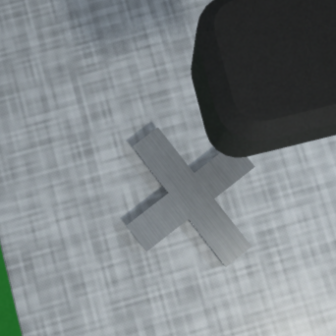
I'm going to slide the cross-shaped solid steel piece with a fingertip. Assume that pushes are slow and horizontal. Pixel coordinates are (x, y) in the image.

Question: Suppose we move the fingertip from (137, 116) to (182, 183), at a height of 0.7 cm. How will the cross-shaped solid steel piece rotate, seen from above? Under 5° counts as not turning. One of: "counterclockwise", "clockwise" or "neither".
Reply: neither
